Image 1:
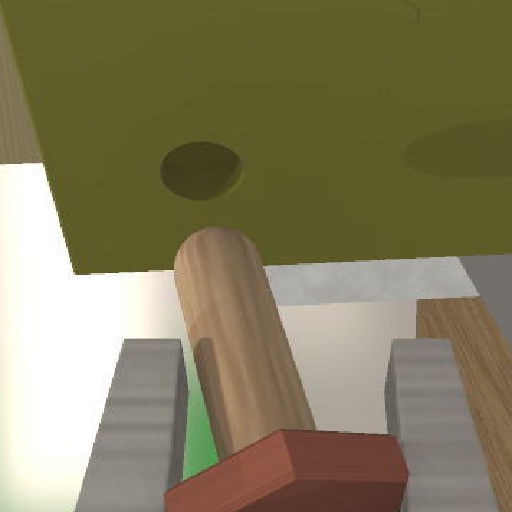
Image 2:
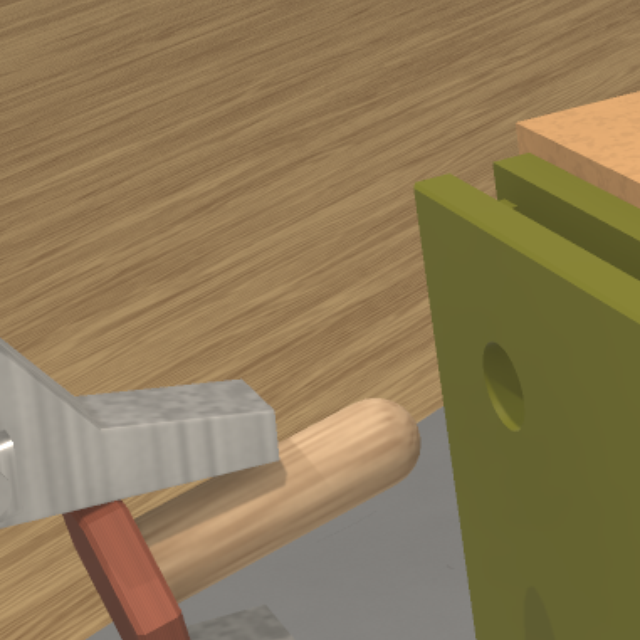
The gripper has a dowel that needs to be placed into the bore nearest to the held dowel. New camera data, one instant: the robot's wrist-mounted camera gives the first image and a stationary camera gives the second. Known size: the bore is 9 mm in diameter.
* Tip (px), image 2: x=413, y=423
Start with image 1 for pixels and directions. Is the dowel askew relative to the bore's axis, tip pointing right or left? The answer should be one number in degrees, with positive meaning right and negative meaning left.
-11.6
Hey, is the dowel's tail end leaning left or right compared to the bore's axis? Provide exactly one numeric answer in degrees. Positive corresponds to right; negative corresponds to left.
+11.6
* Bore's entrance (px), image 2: x=503, y=386
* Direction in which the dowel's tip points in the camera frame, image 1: [-0.26, -0.73, 0.63]
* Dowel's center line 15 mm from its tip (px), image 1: x=244, y=361
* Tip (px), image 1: x=209, y=238
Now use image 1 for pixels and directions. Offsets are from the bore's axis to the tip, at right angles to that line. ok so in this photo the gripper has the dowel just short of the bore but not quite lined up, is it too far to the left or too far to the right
too far to the right
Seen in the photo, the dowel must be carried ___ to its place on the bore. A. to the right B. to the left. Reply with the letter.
B
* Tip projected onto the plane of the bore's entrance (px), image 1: x=208, y=169
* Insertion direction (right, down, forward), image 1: [-0.06, -0.76, 0.64]
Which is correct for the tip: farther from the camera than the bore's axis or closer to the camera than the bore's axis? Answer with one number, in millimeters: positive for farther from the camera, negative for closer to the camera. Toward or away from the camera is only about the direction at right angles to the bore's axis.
-0.4
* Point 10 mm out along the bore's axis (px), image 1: x=202, y=243
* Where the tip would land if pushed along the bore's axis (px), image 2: x=506, y=394
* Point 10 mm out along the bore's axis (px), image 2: x=408, y=415
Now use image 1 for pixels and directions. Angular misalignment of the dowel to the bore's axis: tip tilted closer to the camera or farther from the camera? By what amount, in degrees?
1.1 deg farther
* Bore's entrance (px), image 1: x=202, y=172
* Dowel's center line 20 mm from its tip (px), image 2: x=224, y=524
